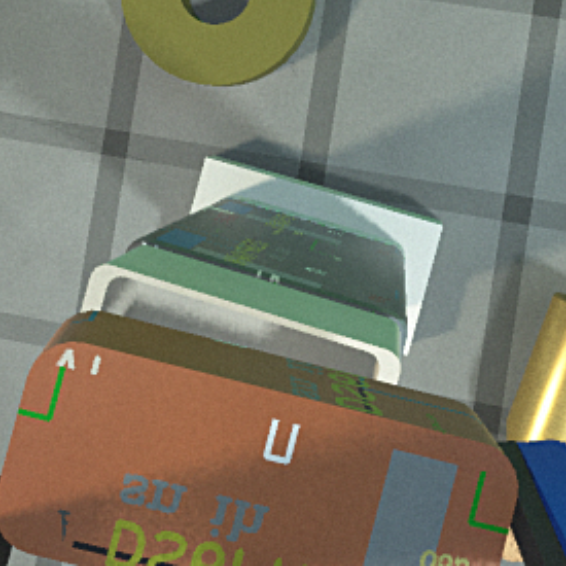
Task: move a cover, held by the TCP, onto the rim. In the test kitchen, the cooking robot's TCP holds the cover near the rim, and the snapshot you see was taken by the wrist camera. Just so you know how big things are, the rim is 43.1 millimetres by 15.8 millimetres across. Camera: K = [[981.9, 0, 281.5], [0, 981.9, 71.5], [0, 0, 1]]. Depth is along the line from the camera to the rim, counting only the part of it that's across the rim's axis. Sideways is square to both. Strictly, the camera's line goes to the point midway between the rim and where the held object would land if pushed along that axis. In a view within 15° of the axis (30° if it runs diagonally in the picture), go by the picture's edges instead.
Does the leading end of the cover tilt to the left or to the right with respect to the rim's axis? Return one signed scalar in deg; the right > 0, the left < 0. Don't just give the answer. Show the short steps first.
Leading end at (256, 446)
10 mm back along its center line: (258, 485)
If it were straight, that would be at (241, 481)
The difference has a component of 16.9 px to the right
At about 10.57 px/mm, that's 16.9 / 10.57 = 1.6 mm
Its back end leans asin(1.6 / 10) = 9° that way, so its leading end points to the left
So: -9

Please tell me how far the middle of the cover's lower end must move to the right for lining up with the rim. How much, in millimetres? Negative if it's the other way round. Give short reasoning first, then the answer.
Leading end at (256, 446), rim at (230, 364)
Gap along the axis ≈ 25.0 mm
Pushed straight on, it lands at (283, 383)
Its miss has a component of 55.6 px to the right
Scale that way ≈ 7.65 px/mm
Offset = 55.6 / 7.65 = 7.3 mm
So: -7.3

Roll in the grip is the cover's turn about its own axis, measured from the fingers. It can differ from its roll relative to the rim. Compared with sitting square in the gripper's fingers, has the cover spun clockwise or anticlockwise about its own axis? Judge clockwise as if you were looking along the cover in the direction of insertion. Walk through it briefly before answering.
Across its leading end, its midline runs from (39, 392) to (469, 499)
Square in the fingers, that would run from (31, 461) to (476, 431)
So it's rolled about 18° clockwise
So: Clockwise

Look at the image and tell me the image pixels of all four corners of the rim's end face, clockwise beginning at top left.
(94, 260), (404, 355), (372, 473), (63, 373)

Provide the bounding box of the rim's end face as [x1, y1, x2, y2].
[63, 260, 404, 473]

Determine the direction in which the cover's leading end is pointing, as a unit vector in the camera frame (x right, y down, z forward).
[-0.04, 0.01, 1.00]
